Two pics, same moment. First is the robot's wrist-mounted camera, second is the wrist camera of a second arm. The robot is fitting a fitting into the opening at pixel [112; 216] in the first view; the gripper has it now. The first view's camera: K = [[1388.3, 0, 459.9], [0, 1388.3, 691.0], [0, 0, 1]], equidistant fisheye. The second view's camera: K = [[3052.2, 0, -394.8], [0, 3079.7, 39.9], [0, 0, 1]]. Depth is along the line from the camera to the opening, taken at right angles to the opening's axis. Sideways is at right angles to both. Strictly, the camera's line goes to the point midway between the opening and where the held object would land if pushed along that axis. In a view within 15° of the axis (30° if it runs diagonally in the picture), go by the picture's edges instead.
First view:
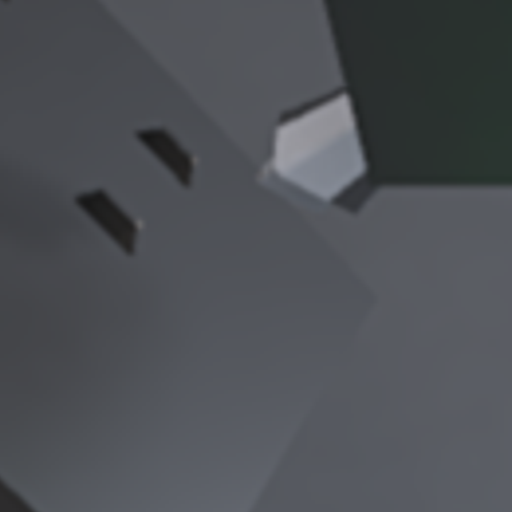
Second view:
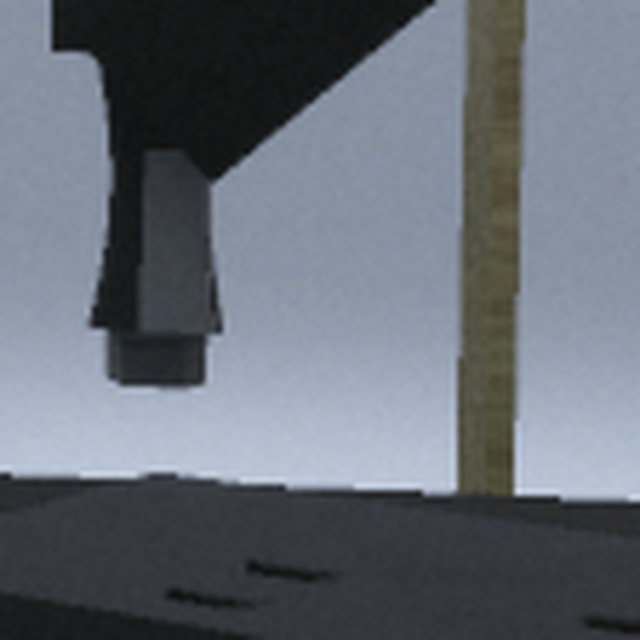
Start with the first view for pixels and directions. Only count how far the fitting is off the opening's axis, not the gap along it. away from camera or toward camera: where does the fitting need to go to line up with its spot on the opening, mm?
toward camera, 7.7 mm

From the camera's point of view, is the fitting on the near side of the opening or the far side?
The far side.

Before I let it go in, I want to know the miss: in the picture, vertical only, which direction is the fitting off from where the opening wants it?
Down

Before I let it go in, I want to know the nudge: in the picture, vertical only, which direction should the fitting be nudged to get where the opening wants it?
Up

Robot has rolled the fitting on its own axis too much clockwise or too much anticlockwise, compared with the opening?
anticlockwise
